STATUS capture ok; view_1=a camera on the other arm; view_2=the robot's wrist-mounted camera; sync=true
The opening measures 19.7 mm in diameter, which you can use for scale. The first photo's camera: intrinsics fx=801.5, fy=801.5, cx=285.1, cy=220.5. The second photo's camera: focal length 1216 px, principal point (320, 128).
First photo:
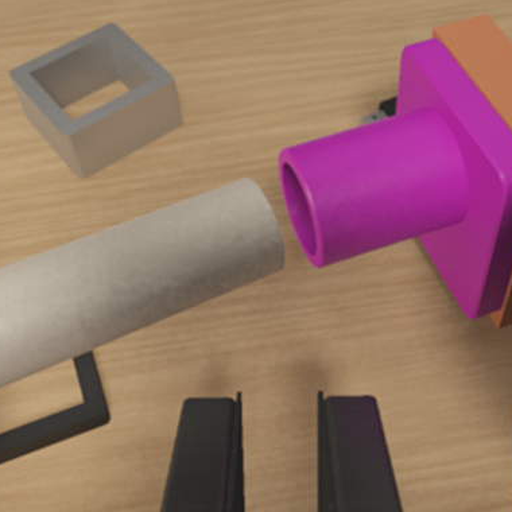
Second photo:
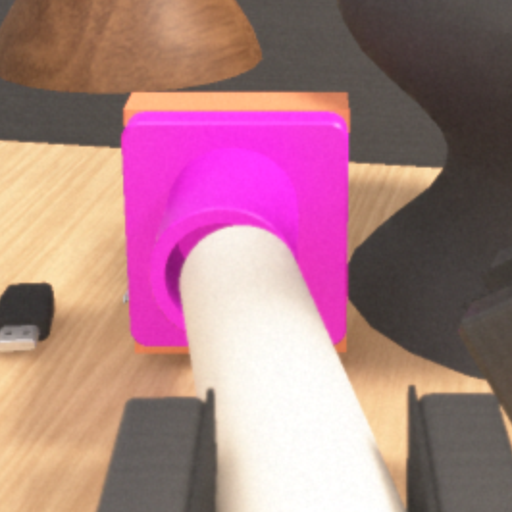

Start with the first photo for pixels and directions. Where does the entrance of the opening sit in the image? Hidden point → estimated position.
(298, 209)
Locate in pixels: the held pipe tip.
(261, 225)
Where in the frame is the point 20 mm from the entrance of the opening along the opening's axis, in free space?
(203, 238)
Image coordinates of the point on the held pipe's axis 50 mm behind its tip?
(5, 325)
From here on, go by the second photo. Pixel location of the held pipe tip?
(239, 282)
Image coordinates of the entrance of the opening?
(222, 277)
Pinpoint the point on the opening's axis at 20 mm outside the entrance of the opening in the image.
(214, 331)
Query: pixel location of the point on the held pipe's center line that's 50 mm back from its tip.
(281, 424)
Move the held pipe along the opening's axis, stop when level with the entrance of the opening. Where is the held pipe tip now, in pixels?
(242, 260)
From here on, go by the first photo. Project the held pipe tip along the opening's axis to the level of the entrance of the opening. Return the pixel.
(304, 211)
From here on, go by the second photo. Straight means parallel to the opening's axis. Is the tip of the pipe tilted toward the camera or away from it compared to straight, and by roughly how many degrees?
Away from the camera, 6°
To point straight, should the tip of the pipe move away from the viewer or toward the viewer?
toward
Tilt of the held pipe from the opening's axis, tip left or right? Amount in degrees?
Left, 8°
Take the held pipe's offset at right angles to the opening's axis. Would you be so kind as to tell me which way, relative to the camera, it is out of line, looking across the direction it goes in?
Toward the camera
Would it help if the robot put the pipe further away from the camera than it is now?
Yes
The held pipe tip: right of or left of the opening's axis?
Right
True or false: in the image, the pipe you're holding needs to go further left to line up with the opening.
True
